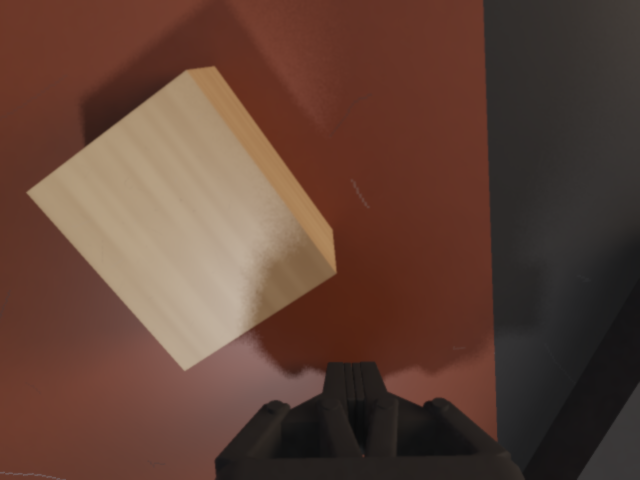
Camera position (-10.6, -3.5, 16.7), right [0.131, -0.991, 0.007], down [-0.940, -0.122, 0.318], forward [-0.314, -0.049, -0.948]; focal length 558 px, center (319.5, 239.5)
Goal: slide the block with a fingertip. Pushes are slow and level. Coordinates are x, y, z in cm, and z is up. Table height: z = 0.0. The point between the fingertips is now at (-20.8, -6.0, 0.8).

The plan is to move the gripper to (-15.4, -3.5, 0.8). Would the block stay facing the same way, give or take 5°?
No.
